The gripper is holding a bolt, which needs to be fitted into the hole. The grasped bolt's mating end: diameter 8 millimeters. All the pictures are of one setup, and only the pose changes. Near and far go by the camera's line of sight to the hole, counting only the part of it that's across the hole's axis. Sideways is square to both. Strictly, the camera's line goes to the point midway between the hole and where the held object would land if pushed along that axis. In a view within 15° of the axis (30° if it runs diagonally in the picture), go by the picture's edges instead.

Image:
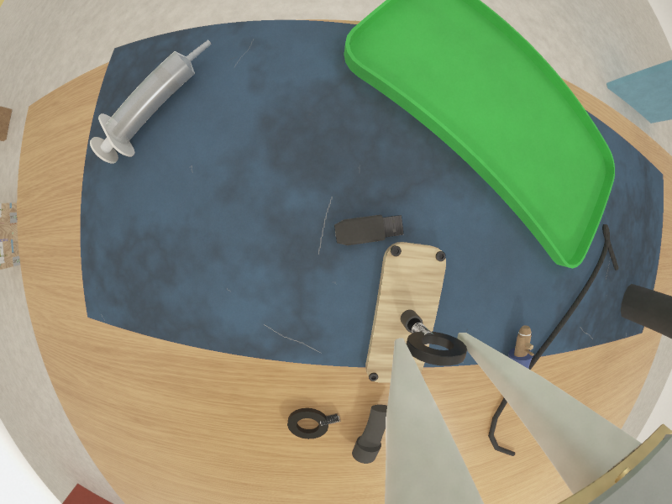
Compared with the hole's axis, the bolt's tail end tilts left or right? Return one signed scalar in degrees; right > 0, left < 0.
4

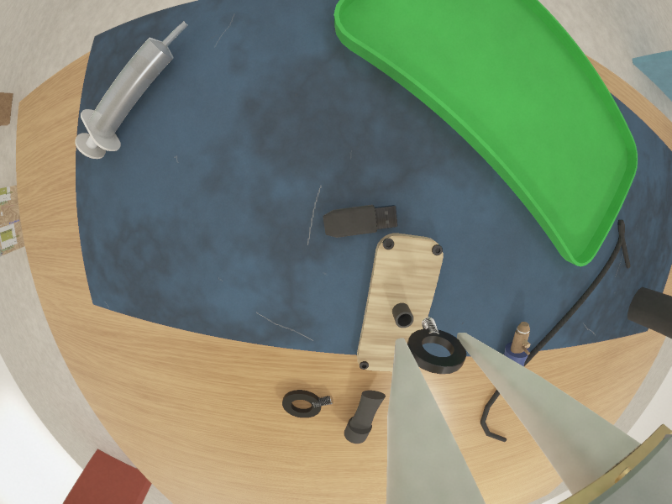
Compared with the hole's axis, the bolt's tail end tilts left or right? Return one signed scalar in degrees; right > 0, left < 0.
-6

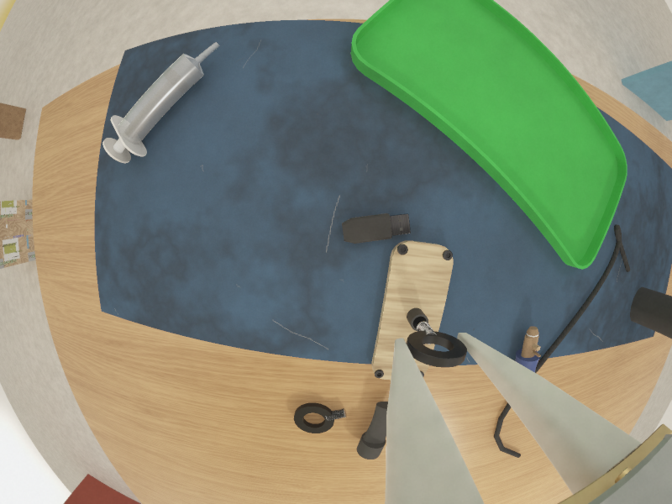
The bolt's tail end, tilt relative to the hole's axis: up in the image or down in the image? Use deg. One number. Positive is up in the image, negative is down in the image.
0
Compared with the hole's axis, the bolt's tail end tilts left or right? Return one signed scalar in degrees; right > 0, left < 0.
0
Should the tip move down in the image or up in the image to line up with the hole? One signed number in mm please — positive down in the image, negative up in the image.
0

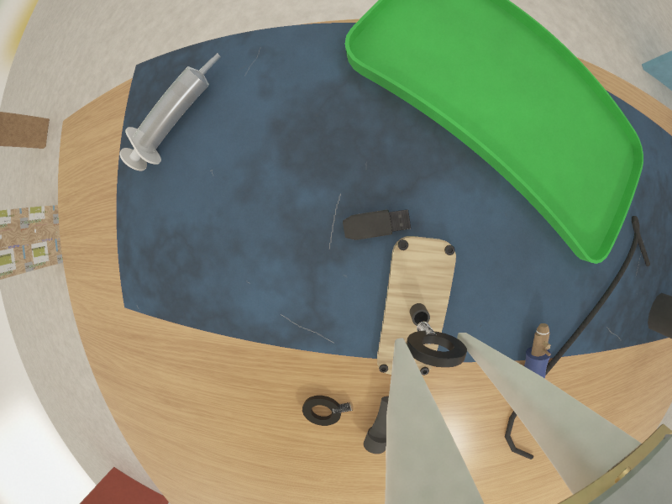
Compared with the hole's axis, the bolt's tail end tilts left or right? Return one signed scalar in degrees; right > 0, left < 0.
6
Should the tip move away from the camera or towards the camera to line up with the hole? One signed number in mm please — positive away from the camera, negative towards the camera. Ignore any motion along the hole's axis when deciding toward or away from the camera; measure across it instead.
-2

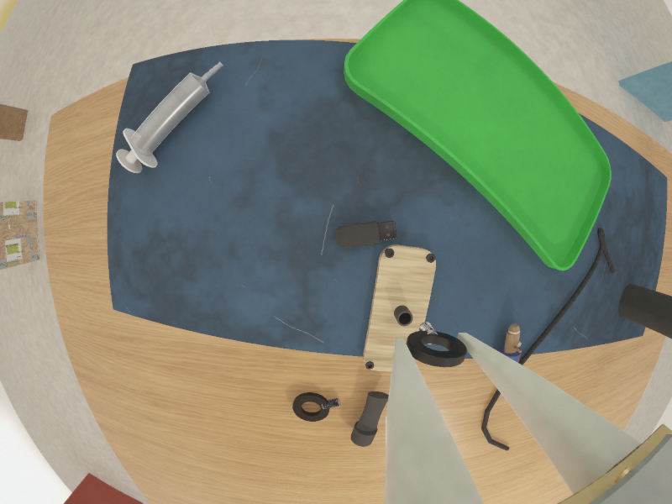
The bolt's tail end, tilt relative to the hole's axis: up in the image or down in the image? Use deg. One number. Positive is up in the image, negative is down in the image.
1
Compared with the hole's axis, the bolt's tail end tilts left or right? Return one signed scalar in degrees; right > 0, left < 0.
-3
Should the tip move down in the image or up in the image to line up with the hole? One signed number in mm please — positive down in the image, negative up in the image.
5
